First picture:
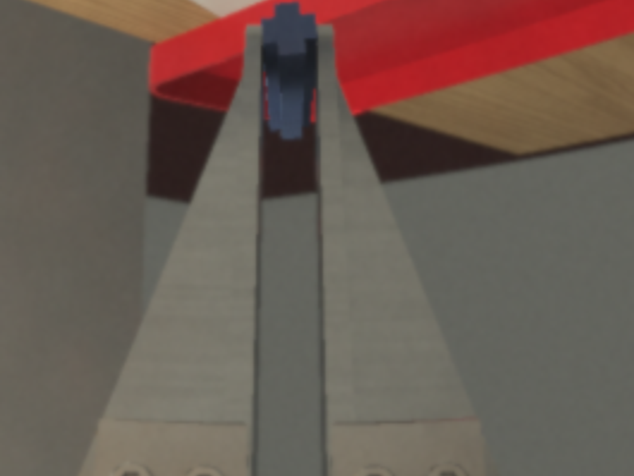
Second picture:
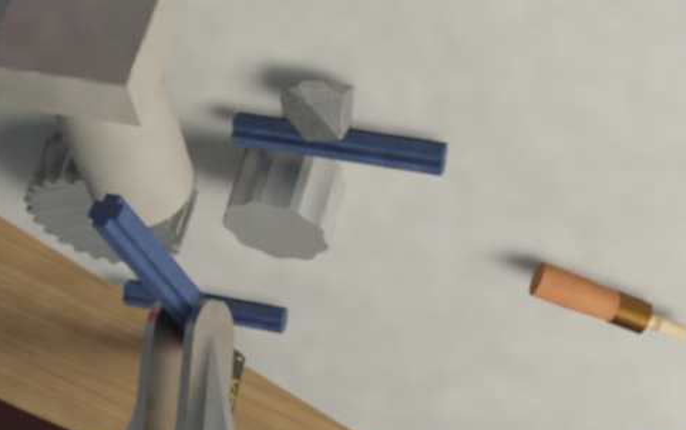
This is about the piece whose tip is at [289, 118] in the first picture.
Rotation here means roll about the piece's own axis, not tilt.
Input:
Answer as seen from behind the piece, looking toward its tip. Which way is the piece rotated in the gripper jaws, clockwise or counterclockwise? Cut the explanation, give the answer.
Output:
counterclockwise
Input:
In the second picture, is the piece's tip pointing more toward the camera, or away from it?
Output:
toward
